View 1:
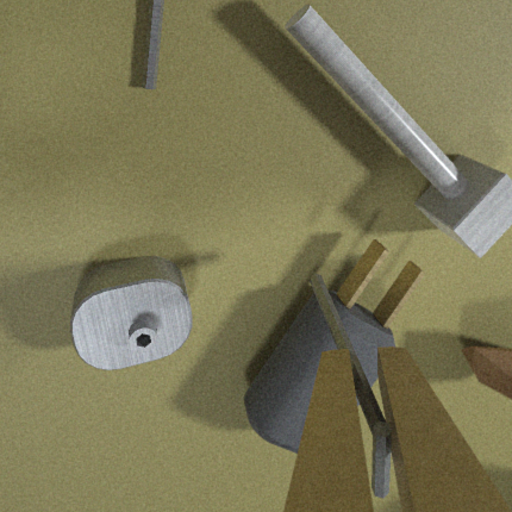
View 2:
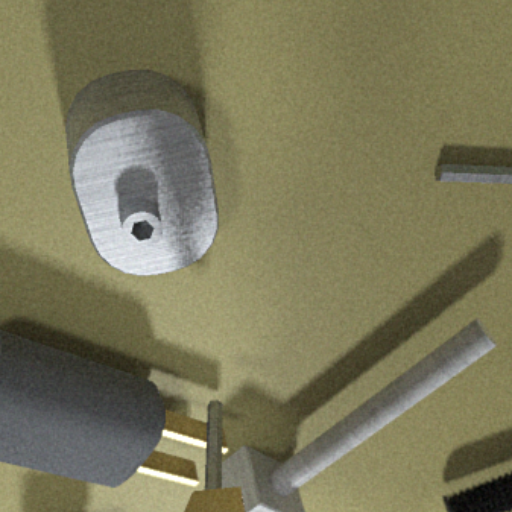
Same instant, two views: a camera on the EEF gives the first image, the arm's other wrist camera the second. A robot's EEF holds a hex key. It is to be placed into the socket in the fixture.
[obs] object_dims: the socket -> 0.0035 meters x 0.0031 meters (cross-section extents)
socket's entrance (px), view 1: (143, 340)
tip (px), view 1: (315, 278)
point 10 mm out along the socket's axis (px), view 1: (145, 369)
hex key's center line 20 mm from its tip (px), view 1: (342, 343)
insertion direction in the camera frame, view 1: [-0.27, -0.24, 0.93]
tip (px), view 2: (215, 404)
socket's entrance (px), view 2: (142, 230)
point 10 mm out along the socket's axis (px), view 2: (150, 273)
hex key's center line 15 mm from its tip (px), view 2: (213, 461)
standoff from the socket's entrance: 0 mm
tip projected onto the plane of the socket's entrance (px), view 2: (214, 403)
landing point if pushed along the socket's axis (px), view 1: (314, 277)
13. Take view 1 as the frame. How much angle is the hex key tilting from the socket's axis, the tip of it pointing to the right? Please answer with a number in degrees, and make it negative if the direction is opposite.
6
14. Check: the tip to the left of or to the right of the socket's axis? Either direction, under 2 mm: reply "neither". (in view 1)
right
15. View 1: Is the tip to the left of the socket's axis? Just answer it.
no
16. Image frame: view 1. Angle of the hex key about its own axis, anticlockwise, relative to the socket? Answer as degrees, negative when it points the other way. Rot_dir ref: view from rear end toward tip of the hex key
0
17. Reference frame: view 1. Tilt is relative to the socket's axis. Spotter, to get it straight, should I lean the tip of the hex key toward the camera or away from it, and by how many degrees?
Away from the camera, 9°
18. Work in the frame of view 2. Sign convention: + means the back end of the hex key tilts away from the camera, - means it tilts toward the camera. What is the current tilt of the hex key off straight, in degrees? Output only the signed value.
-5
